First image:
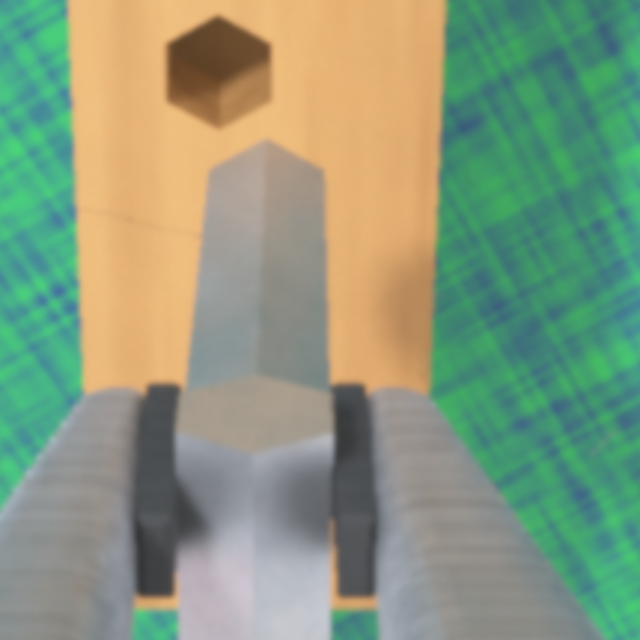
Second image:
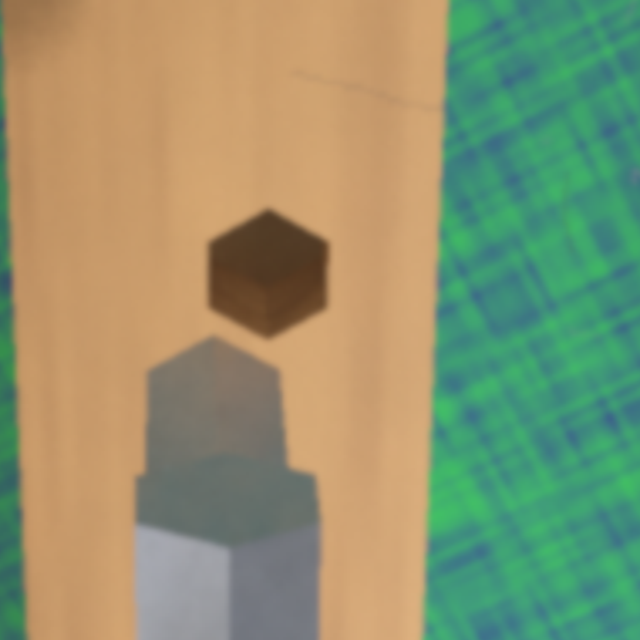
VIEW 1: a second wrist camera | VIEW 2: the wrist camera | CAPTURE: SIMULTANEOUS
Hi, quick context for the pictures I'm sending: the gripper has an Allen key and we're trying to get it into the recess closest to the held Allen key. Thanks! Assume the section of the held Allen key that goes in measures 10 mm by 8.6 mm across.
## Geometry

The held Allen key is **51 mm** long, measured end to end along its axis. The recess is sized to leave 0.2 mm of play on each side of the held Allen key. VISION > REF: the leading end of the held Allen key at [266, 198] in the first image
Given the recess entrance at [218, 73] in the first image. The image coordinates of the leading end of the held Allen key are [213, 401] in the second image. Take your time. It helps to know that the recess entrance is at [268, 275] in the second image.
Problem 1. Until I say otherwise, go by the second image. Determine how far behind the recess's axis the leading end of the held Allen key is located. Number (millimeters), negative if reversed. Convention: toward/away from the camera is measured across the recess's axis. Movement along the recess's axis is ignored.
-0.5
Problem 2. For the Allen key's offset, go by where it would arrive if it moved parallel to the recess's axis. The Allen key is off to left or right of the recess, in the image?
Left
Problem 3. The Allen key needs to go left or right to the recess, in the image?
Right
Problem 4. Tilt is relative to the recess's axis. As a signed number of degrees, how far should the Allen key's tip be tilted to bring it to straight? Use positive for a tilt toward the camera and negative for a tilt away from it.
-3°
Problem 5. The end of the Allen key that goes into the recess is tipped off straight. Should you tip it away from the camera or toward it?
away
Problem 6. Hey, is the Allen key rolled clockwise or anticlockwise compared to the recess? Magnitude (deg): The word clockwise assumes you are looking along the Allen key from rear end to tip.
0°
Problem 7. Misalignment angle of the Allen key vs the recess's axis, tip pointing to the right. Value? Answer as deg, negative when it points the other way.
-1
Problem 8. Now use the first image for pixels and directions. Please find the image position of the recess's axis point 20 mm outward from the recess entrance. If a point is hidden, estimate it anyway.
[214, 164]
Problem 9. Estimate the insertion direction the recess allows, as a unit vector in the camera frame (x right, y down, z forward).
[0.00, -0.48, 0.88]
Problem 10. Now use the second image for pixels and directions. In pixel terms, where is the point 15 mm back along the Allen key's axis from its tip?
[217, 505]
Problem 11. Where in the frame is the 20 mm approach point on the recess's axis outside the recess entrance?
[272, 375]
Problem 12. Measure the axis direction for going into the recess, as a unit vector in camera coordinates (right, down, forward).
[0.00, -0.48, 0.88]
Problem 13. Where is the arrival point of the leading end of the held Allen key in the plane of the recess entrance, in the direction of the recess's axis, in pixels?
[214, 270]
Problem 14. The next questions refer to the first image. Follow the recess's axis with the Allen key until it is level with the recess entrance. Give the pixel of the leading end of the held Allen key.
[265, 77]
